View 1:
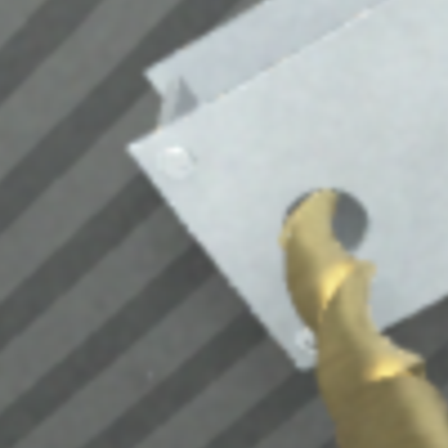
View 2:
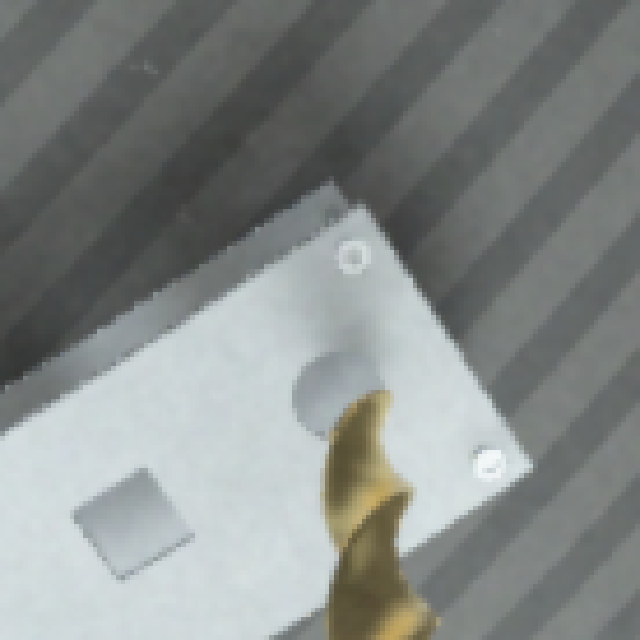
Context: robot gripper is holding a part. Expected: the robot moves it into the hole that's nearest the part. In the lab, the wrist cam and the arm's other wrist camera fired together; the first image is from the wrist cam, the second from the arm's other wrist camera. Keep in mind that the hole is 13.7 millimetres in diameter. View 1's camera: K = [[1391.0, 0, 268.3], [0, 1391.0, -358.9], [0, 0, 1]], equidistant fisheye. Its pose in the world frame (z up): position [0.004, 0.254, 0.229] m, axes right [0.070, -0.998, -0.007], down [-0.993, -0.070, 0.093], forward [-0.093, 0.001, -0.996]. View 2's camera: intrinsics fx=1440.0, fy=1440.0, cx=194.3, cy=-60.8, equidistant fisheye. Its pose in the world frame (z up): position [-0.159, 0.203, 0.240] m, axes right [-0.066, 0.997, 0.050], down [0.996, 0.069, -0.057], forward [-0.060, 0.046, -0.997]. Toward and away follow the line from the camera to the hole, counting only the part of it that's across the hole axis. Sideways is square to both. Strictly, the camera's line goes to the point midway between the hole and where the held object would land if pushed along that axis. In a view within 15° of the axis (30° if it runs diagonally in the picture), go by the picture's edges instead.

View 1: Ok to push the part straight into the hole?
No. Tilt the part's back end 7 degrees left and 9 degrees farther from the camera, pivoting on its leading end. Shift the part 2.8 mm right and 3.1 mm farther from the camera. Then slide it straight in.
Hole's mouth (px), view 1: (326, 225)
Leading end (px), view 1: (307, 220)
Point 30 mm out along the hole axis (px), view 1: (332, 328)
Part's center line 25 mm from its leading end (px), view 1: (331, 279)
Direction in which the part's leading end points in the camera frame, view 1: [-0.11, 0.07, 0.99]
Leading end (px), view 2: (361, 419)
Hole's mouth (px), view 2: (337, 395)
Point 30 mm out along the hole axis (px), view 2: (372, 454)
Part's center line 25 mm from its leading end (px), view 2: (369, 499)
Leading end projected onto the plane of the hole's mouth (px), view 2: (357, 413)
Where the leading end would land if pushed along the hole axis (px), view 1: (307, 210)
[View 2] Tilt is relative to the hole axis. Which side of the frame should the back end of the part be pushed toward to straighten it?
Right
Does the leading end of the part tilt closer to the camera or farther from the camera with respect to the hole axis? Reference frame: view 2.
Closer
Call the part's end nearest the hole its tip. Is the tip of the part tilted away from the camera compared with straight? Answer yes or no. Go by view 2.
no
